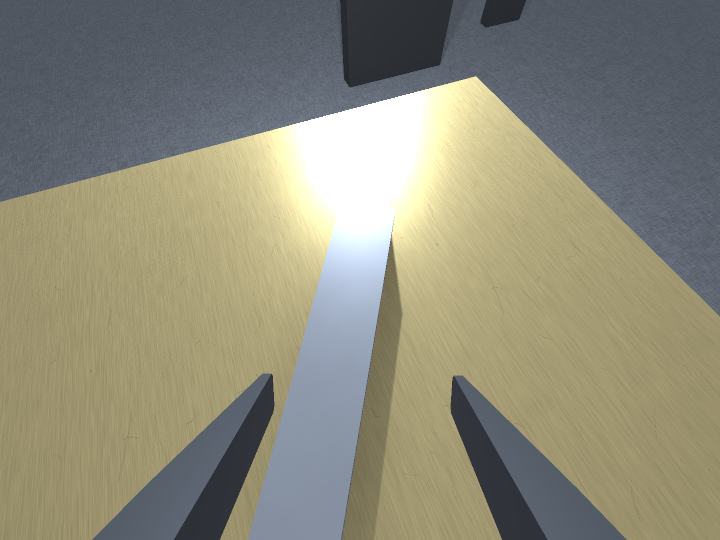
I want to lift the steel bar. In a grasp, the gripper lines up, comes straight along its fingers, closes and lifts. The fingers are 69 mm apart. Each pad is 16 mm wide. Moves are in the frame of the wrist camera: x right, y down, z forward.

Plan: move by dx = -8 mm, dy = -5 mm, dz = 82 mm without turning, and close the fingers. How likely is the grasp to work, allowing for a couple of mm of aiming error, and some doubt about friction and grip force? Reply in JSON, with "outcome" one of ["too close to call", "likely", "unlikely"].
{"outcome": "too close to call"}
